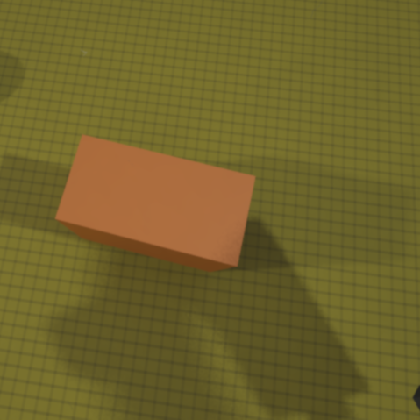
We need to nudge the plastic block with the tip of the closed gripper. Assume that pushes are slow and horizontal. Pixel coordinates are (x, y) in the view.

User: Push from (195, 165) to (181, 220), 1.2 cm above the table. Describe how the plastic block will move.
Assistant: It slides, and turns clockwise by about 25° (seen from above).

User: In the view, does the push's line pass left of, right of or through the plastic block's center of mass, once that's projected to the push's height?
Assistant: Right of it

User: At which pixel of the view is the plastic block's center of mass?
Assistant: (154, 212)

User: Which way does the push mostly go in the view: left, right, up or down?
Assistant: down
